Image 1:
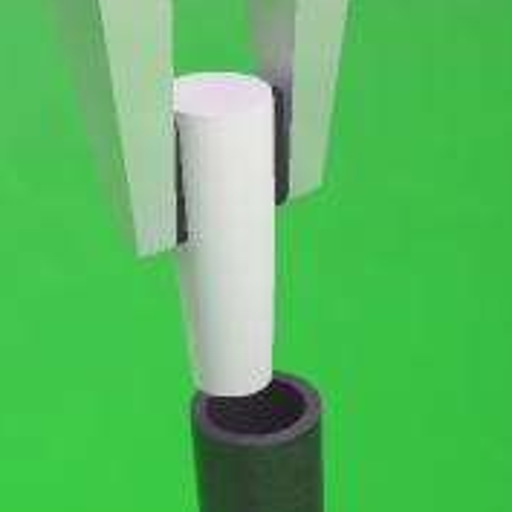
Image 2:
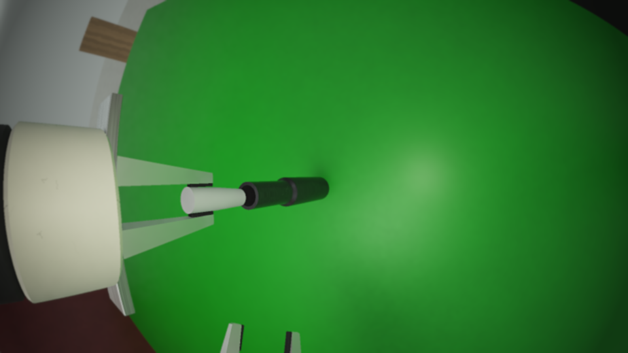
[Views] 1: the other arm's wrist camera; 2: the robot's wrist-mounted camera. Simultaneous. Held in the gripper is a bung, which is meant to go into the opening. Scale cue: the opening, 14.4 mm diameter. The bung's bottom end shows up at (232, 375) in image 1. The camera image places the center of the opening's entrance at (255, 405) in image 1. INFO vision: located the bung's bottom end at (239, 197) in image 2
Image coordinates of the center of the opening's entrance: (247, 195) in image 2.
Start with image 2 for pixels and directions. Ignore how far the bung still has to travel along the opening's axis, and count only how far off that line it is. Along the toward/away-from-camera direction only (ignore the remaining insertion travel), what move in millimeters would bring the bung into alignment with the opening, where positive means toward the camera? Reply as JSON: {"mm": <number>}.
{"mm": 4.0}

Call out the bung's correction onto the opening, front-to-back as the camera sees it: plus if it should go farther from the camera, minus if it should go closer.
-4.0 mm

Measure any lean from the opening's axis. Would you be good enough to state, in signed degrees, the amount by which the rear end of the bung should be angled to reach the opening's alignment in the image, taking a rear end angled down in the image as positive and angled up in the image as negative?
+2°

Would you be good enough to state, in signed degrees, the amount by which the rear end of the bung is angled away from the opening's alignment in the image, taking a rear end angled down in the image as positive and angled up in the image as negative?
-2°

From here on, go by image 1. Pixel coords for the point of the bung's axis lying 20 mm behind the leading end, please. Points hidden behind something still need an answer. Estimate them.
(224, 248)

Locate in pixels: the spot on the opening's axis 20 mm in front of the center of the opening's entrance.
(248, 283)

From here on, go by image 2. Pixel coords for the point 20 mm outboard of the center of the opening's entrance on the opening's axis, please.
(225, 198)

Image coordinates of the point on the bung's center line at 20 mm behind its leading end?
(216, 198)

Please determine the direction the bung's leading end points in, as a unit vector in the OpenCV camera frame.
[0.47, 0.02, 0.88]

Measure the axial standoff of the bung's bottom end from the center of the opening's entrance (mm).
3.6

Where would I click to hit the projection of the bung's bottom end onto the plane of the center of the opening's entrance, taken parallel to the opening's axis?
(243, 197)

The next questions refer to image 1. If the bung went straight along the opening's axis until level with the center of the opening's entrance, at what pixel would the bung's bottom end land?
(233, 396)
